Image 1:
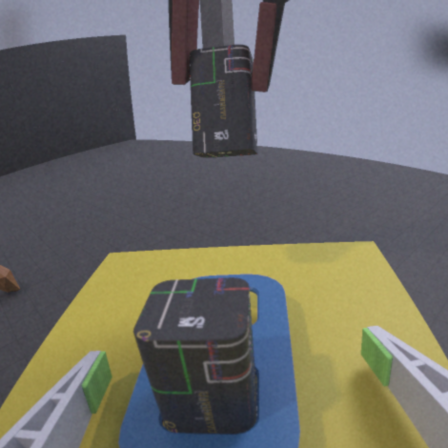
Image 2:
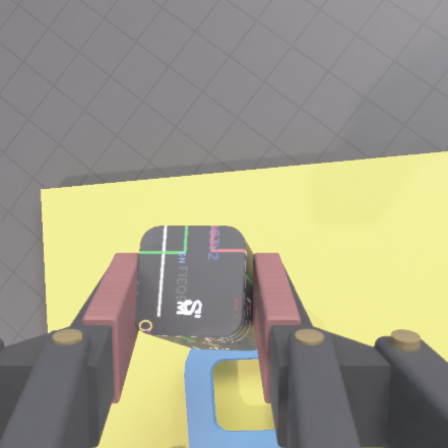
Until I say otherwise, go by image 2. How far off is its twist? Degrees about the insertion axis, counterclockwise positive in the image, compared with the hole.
-4.5

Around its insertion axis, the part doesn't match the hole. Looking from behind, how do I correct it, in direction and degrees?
Counter-clockwise by 4.5°

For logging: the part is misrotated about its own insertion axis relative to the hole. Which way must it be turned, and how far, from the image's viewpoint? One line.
counterclockwise 4.5 degrees

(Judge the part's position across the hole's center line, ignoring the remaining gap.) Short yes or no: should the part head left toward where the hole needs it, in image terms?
No

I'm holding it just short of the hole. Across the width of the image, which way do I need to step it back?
To the right.

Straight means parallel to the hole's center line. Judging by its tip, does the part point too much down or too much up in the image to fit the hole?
down

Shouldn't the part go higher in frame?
No
